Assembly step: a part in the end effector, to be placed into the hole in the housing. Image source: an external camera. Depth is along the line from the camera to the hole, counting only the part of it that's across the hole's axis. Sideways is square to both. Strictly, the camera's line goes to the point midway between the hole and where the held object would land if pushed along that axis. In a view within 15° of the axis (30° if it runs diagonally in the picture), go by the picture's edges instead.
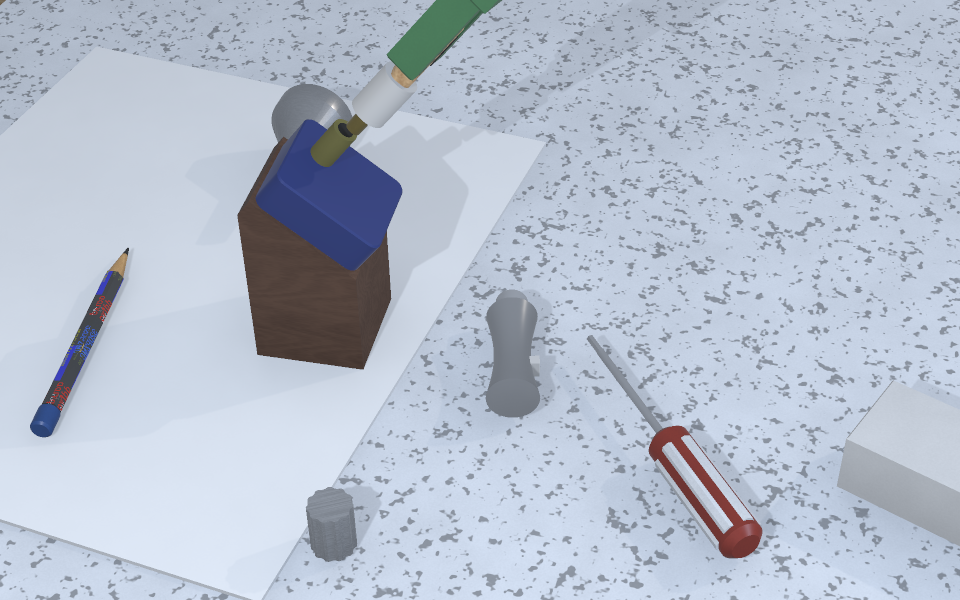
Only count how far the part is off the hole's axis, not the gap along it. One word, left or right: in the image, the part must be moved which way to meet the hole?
left

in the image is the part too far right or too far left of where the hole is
too far right

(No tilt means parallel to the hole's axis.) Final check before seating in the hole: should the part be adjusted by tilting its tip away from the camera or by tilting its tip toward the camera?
It should be adjusted by tilting its tip 7° away from the camera.

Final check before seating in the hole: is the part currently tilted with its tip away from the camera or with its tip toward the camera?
It is tilted with its tip 7° toward the camera.
